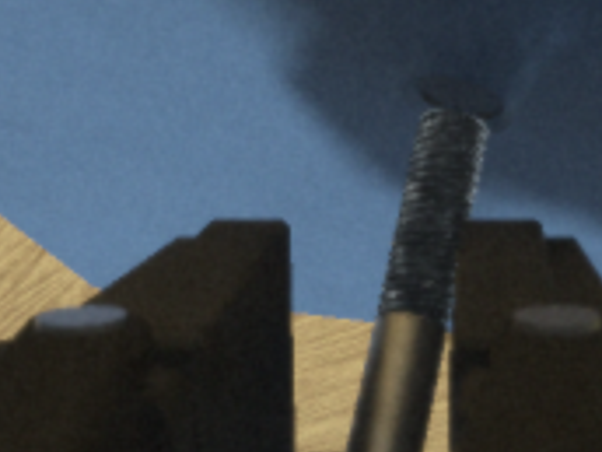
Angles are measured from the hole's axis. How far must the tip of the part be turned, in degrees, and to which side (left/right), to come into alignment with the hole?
3 degrees, right

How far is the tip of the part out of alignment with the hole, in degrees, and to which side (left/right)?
3 degrees, left

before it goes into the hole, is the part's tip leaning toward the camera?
no

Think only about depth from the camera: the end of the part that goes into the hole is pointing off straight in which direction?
Away from the camera
